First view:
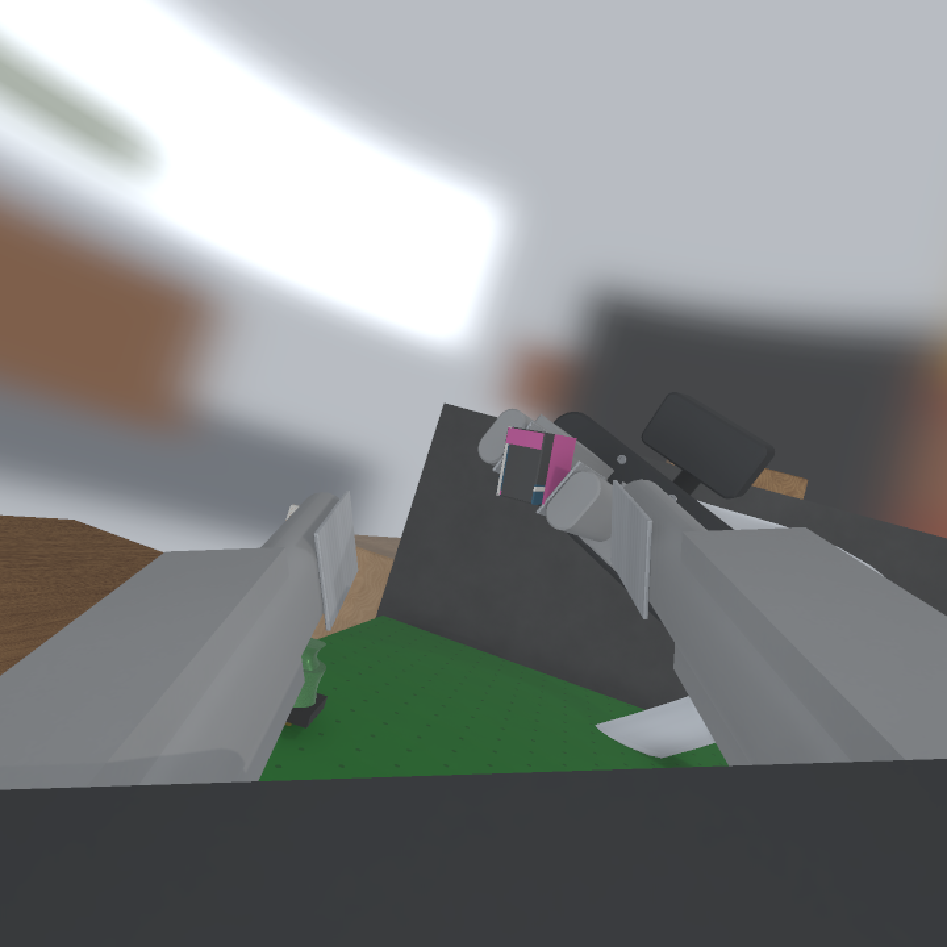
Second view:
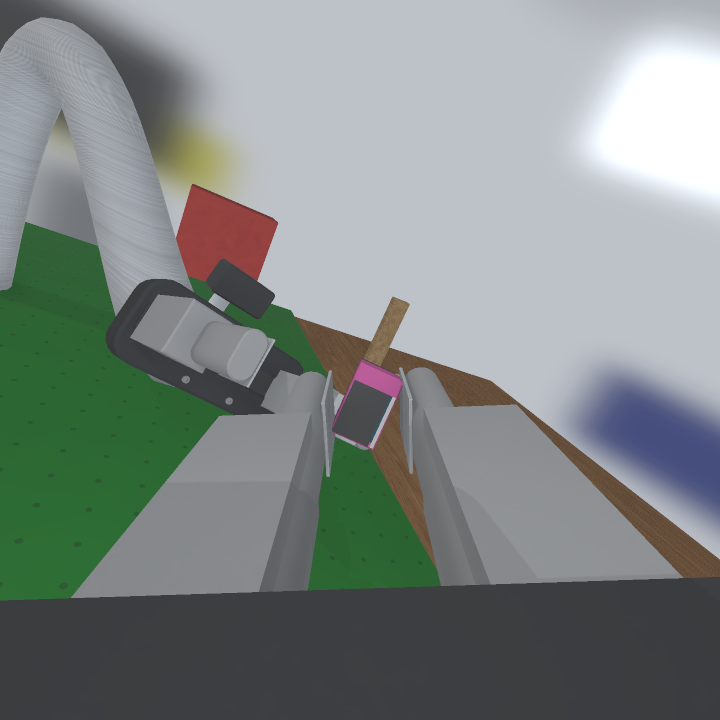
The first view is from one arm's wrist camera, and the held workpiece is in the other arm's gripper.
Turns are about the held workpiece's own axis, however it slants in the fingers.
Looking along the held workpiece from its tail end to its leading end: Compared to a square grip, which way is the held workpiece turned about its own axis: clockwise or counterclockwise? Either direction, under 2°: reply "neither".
clockwise

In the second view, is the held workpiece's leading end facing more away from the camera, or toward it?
away

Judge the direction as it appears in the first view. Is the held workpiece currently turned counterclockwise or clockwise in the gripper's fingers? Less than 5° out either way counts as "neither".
counterclockwise

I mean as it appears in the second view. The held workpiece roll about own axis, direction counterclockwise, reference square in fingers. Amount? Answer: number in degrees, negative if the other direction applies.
-27
